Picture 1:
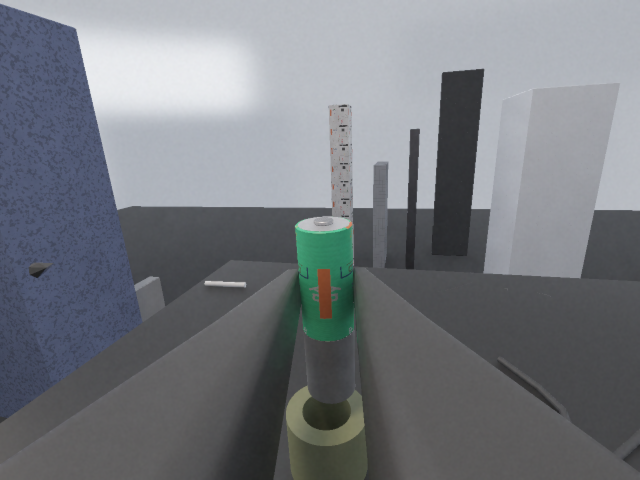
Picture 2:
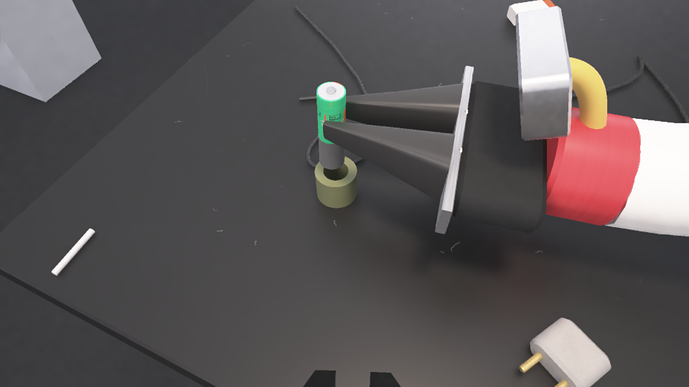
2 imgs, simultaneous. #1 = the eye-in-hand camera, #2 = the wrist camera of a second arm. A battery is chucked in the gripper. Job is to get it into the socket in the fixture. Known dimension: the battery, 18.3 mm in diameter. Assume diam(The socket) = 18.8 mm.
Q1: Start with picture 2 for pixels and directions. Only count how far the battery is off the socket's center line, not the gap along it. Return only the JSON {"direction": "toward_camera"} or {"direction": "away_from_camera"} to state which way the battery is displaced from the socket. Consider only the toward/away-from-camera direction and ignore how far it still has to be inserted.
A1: {"direction": "away_from_camera"}

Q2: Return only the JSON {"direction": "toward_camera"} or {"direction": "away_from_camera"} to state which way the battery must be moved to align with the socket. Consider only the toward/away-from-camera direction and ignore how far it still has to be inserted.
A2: {"direction": "toward_camera"}

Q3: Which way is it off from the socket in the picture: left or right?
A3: Left

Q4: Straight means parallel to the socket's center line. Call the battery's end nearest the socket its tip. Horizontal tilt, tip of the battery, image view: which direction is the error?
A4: Left

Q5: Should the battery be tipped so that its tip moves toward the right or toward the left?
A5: Its tip should move toward the right.

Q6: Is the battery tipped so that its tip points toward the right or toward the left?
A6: Its tip points toward the left.
